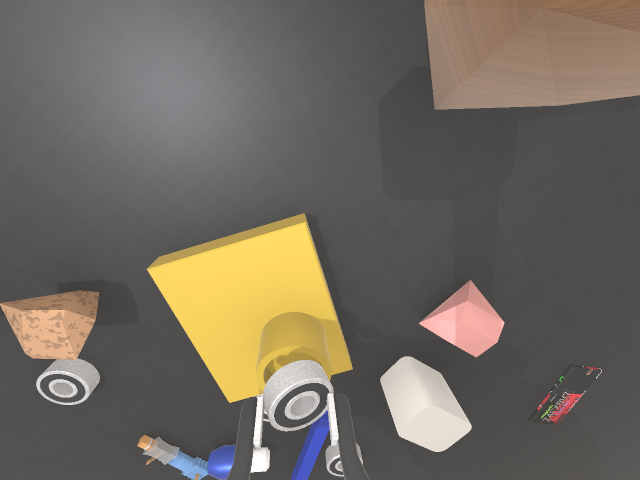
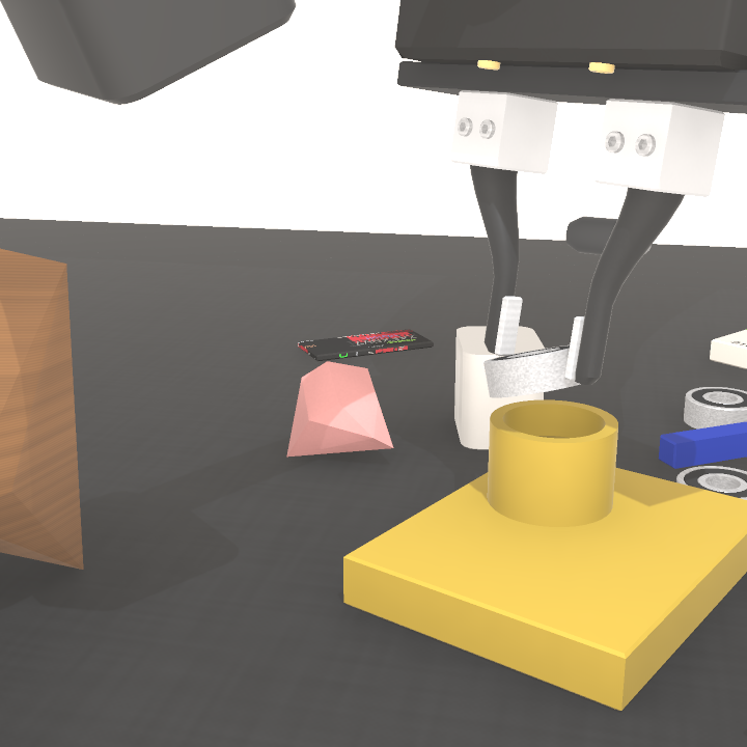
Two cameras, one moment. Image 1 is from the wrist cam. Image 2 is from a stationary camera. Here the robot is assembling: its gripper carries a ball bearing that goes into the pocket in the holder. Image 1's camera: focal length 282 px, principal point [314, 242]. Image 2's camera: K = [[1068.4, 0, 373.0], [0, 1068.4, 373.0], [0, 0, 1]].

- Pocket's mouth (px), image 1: [293, 375]
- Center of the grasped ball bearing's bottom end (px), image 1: [294, 385]
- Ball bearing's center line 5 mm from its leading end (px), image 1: [299, 397]
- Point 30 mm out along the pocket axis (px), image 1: [294, 459]
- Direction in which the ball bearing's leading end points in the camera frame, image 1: [-0.38, -0.38, 0.85]
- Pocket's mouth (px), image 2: [553, 420]
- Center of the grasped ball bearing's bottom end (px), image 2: [539, 388]
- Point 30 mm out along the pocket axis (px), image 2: [560, 296]
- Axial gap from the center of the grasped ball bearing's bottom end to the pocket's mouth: 8.8 mm
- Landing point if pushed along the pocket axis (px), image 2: [537, 424]
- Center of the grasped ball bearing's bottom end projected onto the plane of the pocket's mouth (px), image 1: [294, 366]

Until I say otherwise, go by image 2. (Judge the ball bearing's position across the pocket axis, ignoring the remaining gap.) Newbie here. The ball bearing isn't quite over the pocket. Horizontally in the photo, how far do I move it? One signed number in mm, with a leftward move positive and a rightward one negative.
-3.7 mm

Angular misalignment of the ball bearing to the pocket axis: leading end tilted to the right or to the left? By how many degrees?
12.5° right

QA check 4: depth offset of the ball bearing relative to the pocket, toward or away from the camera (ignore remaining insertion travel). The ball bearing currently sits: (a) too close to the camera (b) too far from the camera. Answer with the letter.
a

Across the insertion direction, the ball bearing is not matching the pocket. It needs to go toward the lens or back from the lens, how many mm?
Back from the lens, 3.2 mm.

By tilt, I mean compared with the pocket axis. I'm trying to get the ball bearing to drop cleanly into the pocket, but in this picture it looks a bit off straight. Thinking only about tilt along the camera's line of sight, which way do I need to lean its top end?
Toward the camera

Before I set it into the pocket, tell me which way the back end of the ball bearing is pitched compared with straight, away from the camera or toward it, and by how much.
Away from the camera by 12.9°

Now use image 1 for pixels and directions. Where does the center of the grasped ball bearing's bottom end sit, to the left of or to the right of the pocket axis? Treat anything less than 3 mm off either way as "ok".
ok
